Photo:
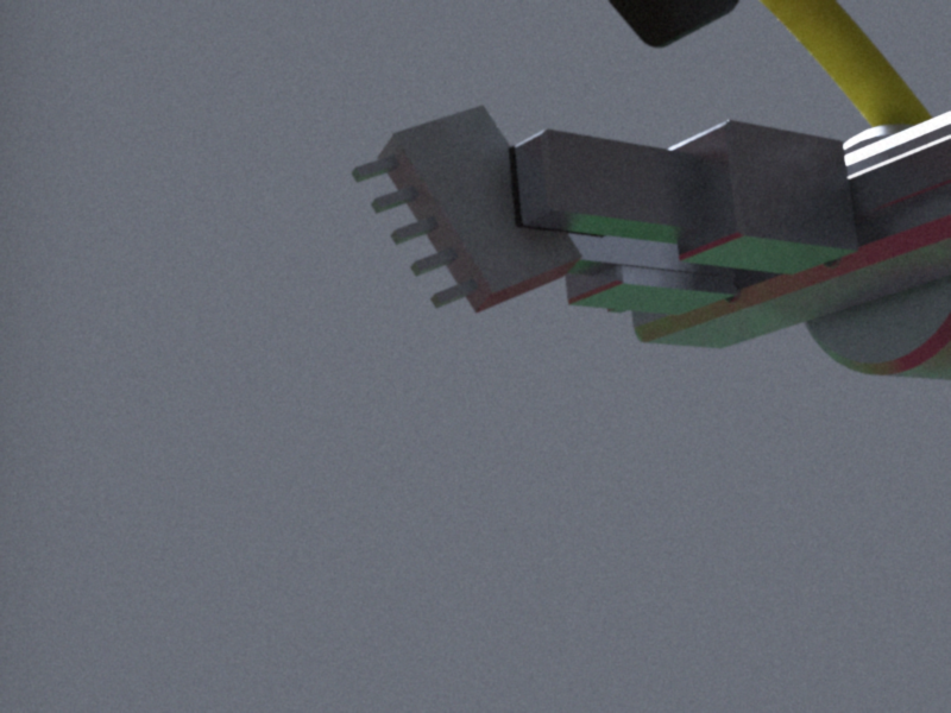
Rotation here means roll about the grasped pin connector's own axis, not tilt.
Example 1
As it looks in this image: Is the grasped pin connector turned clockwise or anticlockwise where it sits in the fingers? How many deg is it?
anticlockwise, 15.8 degrees
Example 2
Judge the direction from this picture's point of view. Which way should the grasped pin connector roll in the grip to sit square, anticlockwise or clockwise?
clockwise
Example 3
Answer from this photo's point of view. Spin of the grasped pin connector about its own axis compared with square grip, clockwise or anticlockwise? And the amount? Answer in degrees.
anticlockwise, 15.8 degrees
